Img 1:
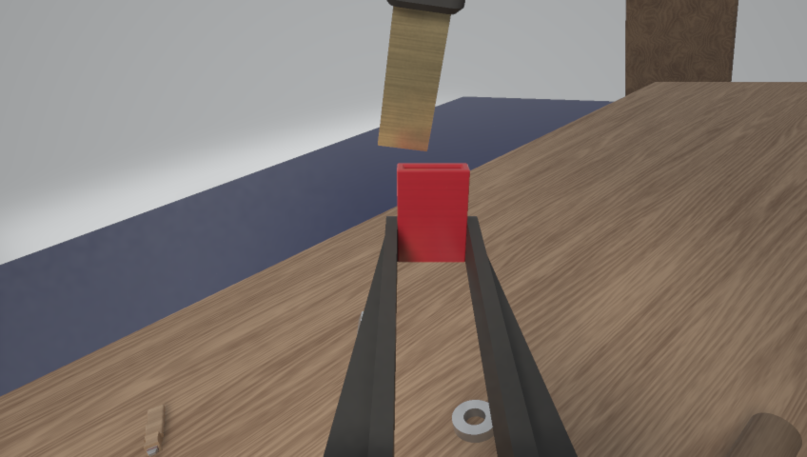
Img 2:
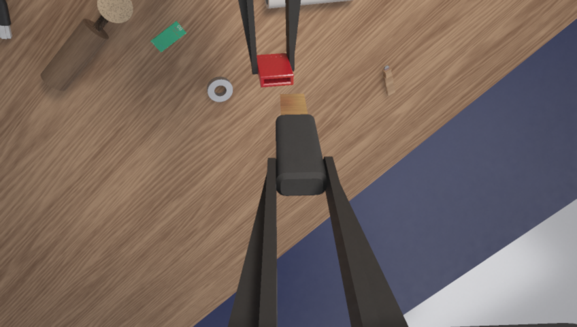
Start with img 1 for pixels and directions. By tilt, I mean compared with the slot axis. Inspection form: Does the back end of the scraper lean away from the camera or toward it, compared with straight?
The back end leans 10° toward the camera.

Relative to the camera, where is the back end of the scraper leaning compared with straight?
Toward the camera

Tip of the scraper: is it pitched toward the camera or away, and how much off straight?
Away, 10°

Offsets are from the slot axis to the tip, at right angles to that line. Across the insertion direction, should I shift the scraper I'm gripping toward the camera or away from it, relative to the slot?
I should shift it toward the camera.

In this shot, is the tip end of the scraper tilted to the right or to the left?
It's tilted to the left.

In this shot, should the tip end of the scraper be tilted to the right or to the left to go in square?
It should be tilted to the right.

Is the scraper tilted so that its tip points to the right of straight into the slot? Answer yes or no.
no

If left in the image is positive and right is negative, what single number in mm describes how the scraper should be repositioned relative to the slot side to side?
-9.8 mm

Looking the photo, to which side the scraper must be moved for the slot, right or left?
Right

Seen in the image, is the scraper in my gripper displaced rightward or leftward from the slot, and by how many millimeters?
Leftward, 9.8 mm
